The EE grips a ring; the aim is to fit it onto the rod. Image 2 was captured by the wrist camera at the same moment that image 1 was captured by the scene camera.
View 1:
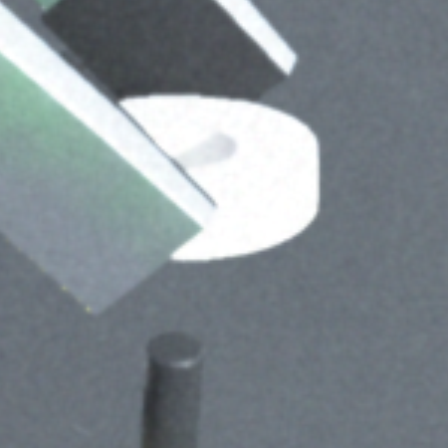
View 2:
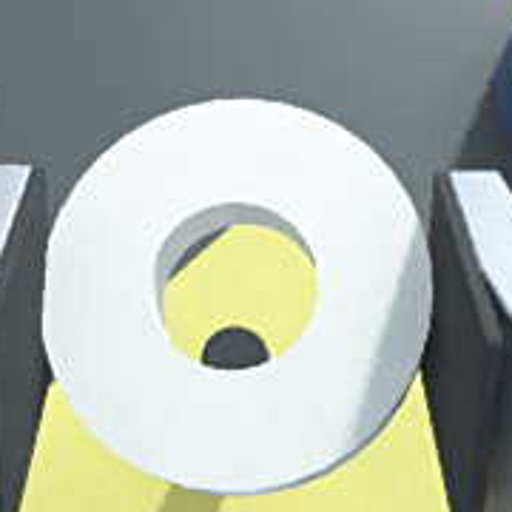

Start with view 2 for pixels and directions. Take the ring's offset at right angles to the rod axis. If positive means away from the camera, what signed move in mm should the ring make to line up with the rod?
+0.9 mm
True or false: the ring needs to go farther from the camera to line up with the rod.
True
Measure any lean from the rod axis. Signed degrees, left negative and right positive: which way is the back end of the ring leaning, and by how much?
-8°
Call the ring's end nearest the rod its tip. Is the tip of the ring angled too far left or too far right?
Too far right
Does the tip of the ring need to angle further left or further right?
Further left
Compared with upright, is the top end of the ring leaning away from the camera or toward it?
toward
